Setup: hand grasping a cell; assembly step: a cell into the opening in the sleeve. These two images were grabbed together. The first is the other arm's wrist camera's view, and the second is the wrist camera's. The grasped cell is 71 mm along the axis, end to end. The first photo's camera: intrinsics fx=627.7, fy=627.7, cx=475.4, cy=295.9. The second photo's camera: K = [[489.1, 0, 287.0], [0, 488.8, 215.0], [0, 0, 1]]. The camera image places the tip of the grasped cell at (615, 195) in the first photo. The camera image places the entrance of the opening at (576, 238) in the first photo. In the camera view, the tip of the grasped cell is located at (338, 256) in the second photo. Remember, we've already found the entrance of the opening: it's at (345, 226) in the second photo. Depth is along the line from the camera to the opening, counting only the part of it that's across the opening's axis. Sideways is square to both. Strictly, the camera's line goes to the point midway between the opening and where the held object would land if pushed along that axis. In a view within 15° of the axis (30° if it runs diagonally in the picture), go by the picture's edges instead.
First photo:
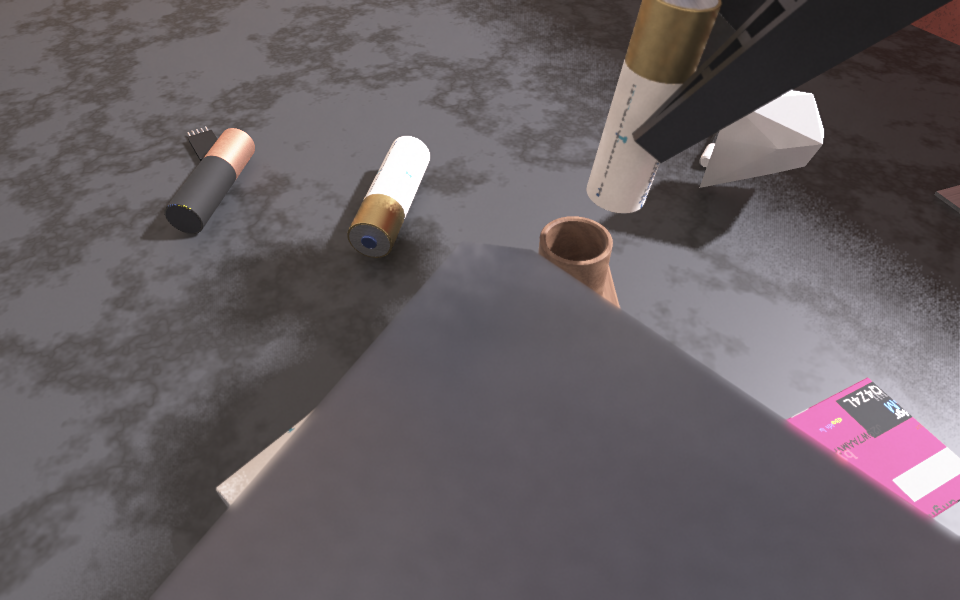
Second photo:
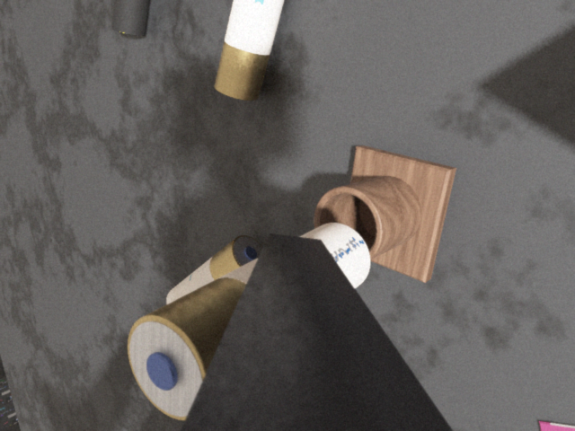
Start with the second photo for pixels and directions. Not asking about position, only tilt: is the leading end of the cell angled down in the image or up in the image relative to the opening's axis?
Up
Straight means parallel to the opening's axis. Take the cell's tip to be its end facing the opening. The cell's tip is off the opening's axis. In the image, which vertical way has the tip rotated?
Up
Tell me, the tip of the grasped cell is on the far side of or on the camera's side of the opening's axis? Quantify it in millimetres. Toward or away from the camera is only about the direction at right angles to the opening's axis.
Camera's side, 8.5 mm
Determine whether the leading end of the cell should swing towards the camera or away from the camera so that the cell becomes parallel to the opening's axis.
Towards
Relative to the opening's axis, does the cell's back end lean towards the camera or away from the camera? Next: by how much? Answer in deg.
Towards, 5°
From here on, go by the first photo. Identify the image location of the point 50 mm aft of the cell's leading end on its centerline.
(660, 62)
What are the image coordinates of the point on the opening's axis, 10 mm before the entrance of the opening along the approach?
(579, 218)
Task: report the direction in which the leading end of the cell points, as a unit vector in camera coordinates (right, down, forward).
[-0.11, 0.67, 0.73]
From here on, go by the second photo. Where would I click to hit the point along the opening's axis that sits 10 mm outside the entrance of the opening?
(329, 233)
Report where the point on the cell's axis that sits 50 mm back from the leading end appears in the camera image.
(232, 324)
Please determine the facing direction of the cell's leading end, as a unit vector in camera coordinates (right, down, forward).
[0.54, -0.23, 0.81]
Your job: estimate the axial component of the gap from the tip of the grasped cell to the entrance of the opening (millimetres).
21.4 mm
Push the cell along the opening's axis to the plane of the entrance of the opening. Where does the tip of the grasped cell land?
(374, 240)
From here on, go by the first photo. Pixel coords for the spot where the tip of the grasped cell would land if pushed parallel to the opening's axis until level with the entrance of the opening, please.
(606, 239)
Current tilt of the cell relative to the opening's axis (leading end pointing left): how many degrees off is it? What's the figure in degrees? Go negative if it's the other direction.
7
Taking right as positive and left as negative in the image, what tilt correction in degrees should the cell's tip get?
7°
